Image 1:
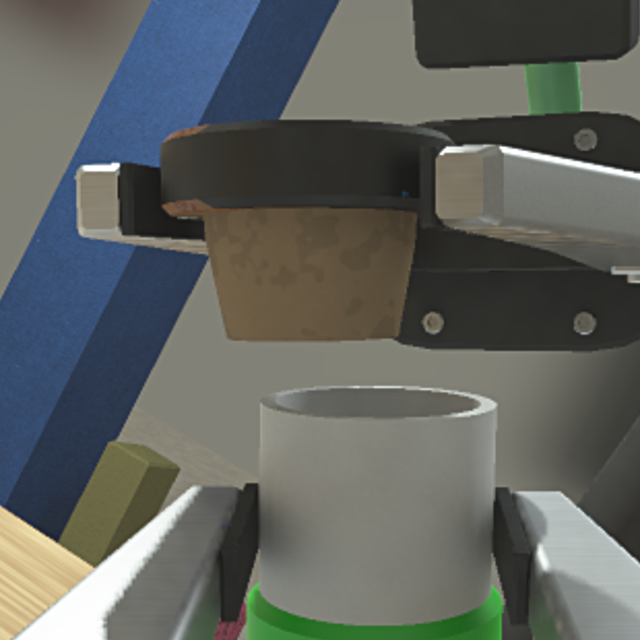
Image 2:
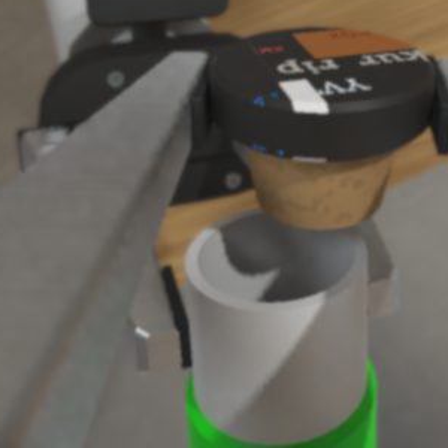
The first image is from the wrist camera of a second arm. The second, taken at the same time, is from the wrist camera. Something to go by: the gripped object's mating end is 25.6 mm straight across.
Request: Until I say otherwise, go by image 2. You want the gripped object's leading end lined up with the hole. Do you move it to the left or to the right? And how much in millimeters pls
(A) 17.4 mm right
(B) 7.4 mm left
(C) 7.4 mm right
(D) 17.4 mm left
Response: B

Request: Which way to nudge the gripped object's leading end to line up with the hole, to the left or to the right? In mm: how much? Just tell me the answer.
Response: 7.4 mm left

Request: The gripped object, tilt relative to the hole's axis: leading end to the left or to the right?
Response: left

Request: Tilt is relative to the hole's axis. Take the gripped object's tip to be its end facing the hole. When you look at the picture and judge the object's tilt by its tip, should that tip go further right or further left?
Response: The tip should go further right.

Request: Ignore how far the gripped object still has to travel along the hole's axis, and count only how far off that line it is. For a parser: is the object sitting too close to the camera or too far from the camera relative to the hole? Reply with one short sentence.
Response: It is too far from the camera.

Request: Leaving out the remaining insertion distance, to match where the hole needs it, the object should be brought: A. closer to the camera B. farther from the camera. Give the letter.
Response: A
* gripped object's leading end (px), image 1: (313, 336)
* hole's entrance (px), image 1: (378, 401)
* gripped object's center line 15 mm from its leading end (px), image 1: (311, 215)
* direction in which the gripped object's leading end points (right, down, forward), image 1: [0.01, 1.00, 0.09]
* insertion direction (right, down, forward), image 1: [-0.02, 0.99, 0.12]
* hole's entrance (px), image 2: (276, 252)
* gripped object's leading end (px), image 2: (319, 194)
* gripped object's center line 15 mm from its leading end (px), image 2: (321, 112)
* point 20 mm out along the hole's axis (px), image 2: (272, 141)
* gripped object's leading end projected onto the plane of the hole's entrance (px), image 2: (320, 237)
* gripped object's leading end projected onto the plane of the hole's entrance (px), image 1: (312, 402)

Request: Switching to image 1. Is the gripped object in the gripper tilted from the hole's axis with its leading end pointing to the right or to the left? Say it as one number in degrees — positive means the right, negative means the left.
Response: 2

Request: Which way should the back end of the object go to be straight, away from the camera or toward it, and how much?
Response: Toward the camera, 2 degrees.

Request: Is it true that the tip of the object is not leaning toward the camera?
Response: No
